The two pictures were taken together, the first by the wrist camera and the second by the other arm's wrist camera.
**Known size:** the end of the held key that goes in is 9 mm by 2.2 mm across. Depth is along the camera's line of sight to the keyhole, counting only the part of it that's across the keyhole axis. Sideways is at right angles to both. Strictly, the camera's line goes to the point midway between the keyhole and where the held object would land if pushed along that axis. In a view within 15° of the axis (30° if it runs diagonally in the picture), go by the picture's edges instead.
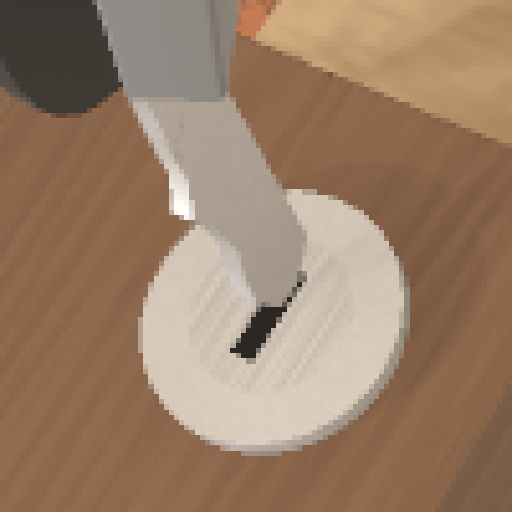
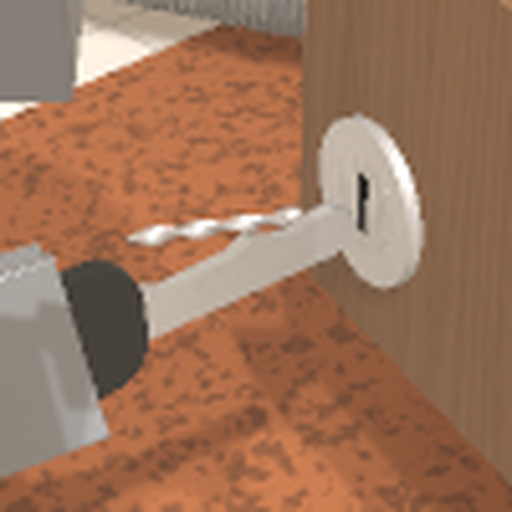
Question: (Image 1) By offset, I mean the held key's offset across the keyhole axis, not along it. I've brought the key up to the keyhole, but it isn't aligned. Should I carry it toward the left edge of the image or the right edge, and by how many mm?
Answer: The left edge, 1.9 mm

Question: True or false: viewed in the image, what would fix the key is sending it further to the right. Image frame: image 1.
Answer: False

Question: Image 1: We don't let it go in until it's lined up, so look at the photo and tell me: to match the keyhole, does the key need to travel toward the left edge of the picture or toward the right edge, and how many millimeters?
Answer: Toward the left edge, 1.9 mm

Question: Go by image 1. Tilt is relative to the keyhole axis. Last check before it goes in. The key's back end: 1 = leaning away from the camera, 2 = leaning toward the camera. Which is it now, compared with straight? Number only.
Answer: 1

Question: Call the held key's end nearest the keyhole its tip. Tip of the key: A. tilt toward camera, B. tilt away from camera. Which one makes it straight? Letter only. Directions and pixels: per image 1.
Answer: B

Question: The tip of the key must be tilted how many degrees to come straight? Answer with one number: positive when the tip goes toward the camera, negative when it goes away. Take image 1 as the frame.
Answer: -6°

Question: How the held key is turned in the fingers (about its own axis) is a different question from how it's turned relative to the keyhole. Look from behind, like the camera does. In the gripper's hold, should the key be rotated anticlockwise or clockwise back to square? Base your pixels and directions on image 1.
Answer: It should be rotated anticlockwise by 32 degrees.

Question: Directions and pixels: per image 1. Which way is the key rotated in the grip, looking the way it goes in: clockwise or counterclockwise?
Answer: clockwise
